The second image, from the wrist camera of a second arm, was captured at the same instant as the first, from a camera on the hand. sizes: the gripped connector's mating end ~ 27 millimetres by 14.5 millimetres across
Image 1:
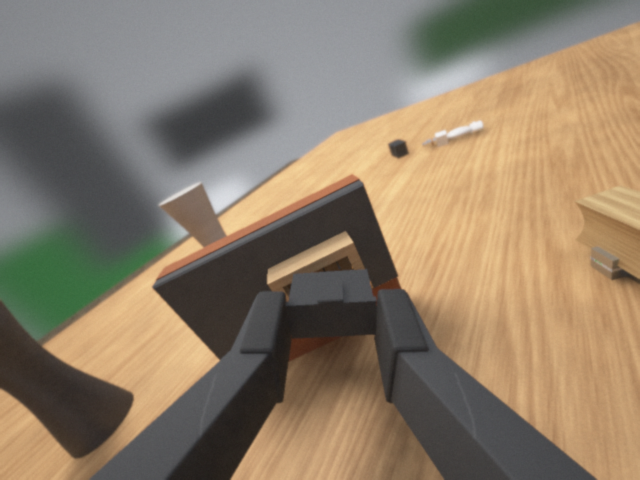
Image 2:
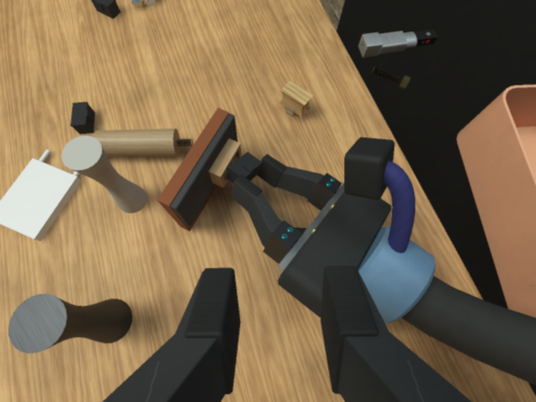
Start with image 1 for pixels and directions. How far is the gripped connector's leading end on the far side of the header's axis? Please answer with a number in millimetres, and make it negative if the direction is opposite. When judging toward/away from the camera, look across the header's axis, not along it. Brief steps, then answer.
Image 1: leading end at [331, 286], header at [322, 286]
Image 2: leading end at [236, 164], header at [231, 166]
Let g be the gap along the axis, d the offset away from image 1's camera, and s the offset to the right in image 1
s ≈ 3.1 mm
In image 1 it looks 1.2 mm out along the axis: 0.57 g + 0.82 d - 0.02 s = 1.2
In image 2 it looks 3.3 mm out along the axis: 0.96 g + 0.24 d + 0.15 s = 3.3
Solving: g = 3.1 mm, d = -0.6 mm
Answer: -0.6

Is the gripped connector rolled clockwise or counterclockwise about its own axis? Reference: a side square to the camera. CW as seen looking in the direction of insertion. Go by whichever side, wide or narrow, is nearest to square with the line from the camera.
Counterclockwise

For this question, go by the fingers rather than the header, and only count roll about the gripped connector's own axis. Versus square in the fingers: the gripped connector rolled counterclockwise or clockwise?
Counterclockwise

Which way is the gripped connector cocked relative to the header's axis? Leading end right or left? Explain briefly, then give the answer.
Leading end at [331, 286]
10 mm back along its center line: [331, 304]
If it were straight, that would be at [337, 302]
The difference has a component of 5.8 px left
At about 2.88 px/mm, that's 5.8 / 2.88 = 2.0 mm
Its back end leans asin(2.0 / 10) = 12° that way, so its leading end points right
Answer: Right

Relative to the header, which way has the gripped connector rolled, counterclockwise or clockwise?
Clockwise
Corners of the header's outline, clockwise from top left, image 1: [282, 287], [347, 255], [360, 284], [299, 314]
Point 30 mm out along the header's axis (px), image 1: [340, 343]
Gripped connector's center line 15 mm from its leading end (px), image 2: [249, 174]
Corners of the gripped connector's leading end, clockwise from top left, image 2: [227, 167], [247, 151], [244, 162], [225, 177]
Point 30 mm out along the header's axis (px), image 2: [262, 180]
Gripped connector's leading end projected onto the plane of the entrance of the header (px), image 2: [233, 163]
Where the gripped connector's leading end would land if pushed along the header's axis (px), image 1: [329, 282]
